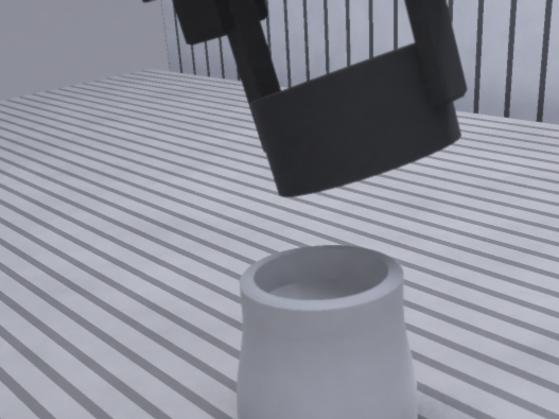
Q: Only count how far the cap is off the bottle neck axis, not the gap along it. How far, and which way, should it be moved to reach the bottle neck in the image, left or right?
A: 14.1 mm left
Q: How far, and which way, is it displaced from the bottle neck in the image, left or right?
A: 14.1 mm right
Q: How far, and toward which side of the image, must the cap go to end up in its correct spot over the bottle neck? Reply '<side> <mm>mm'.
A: left 14.1mm
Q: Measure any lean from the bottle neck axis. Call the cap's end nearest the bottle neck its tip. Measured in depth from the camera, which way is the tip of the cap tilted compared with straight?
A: Toward the camera
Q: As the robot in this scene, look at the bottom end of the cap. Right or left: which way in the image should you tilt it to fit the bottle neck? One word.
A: left
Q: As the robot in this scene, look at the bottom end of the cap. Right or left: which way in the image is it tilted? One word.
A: right
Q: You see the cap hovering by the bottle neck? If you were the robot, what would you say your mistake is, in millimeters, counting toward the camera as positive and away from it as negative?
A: -13.5 mm
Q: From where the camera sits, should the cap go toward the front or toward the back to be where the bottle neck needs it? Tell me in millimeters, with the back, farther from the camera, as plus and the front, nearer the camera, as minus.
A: -13.5 mm
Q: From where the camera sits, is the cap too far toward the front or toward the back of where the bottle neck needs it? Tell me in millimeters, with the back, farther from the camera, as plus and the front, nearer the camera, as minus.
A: +13.5 mm
